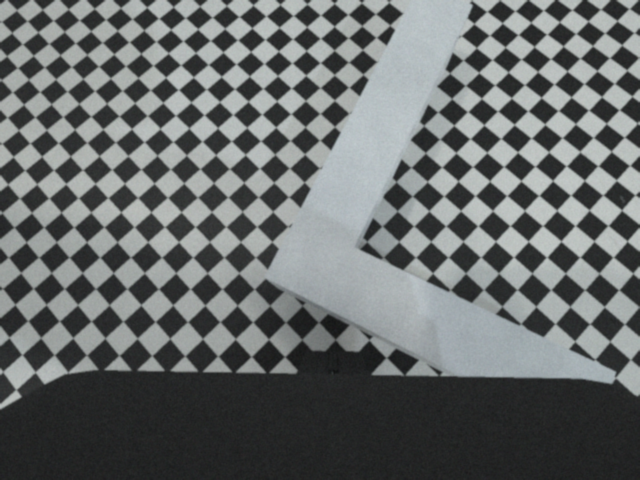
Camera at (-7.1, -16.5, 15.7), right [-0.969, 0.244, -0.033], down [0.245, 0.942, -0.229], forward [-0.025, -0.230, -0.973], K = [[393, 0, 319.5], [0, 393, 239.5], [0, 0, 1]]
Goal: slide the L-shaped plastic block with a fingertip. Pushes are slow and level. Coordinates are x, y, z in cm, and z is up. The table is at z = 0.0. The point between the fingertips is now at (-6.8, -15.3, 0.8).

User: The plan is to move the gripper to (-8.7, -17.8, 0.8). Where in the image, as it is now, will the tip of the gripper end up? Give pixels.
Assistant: (366, 287)

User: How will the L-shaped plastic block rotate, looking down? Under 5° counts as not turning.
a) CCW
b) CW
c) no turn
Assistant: c

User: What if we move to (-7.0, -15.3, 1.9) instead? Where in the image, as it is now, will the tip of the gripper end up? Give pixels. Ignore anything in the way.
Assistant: (339, 369)

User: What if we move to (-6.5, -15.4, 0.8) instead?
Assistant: (325, 365)
